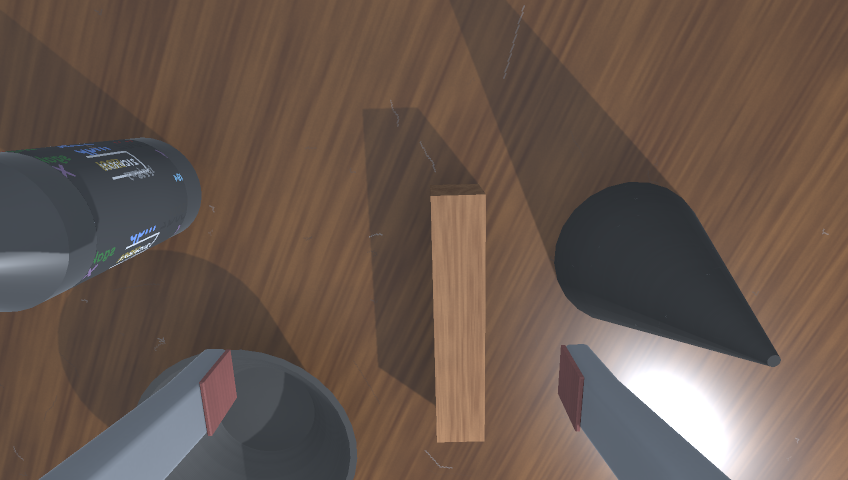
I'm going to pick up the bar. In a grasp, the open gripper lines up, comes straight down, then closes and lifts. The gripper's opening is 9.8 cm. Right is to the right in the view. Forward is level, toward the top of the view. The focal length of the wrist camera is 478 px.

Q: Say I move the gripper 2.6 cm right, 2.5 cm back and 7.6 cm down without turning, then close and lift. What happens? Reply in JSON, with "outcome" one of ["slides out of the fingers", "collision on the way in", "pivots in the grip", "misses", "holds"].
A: {"outcome": "misses"}
